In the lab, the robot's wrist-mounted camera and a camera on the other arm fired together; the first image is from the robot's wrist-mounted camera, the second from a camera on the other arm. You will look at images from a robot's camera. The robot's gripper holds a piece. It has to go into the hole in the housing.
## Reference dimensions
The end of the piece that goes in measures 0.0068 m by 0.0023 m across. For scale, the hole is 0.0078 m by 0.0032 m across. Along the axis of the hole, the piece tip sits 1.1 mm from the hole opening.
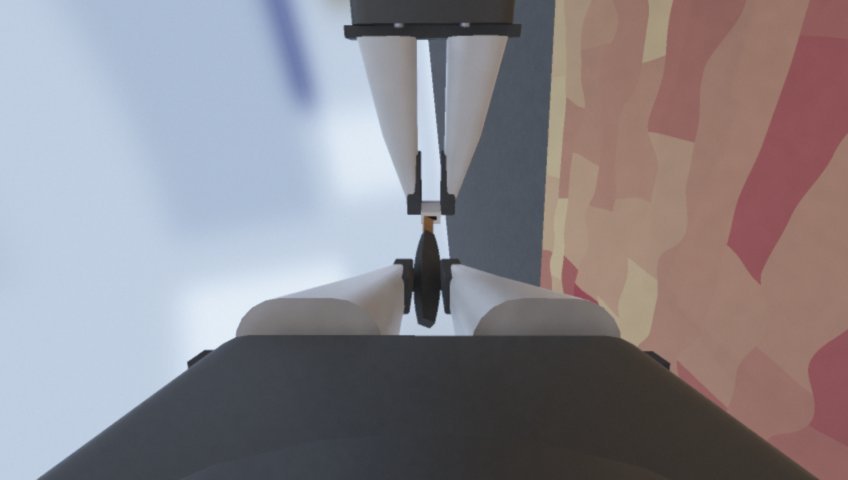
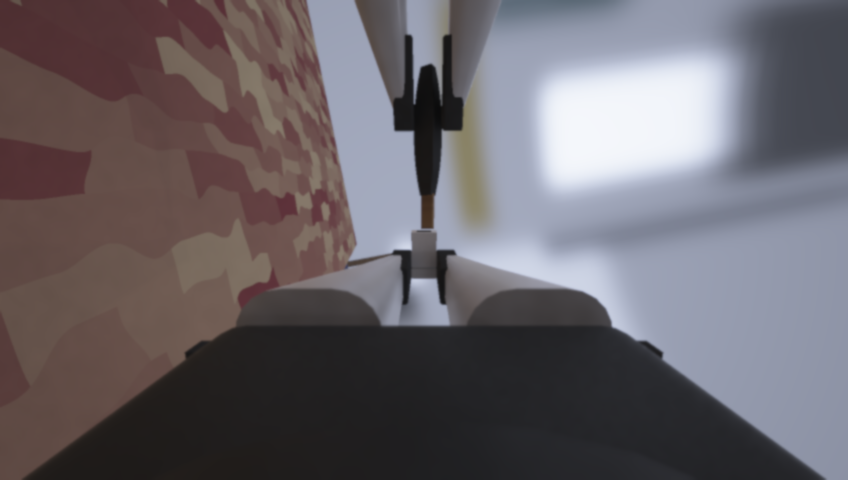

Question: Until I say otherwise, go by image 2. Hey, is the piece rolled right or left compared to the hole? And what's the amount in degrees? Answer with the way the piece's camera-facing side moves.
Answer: Left, 32°
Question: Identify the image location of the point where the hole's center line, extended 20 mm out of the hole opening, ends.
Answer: (424, 190)
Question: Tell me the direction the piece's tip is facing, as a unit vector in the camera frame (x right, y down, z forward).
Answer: [0.00, 1.00, -0.02]
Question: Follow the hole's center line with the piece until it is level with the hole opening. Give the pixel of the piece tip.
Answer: (427, 231)
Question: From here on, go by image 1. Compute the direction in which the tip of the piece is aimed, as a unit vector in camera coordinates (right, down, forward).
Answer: [0.02, -0.62, 0.79]
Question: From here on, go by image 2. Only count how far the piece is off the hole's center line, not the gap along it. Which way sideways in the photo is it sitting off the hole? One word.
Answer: right
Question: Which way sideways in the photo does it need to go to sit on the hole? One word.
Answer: left
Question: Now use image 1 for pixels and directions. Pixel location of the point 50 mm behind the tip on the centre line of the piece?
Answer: (427, 273)
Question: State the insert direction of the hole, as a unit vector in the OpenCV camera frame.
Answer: [0.02, -0.43, 0.90]
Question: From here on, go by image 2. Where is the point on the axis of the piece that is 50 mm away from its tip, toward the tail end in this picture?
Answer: (427, 129)
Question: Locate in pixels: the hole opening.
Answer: (424, 231)
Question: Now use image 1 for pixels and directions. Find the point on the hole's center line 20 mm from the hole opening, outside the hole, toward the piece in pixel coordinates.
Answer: (431, 230)
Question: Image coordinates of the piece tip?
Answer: (428, 218)
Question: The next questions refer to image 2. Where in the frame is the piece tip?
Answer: (427, 228)
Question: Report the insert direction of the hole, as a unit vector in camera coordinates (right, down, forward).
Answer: [0.00, 0.98, 0.19]
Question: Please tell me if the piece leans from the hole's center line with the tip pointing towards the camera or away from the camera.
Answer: Towards
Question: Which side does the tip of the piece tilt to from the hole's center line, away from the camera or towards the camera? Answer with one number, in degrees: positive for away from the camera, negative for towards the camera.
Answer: -12
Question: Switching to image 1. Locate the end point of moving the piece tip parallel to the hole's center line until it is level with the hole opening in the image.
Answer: (428, 218)
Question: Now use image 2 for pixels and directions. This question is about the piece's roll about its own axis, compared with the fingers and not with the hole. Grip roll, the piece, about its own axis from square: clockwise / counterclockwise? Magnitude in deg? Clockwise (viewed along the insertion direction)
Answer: Clockwise, 31°
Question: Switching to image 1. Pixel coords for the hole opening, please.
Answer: (430, 218)
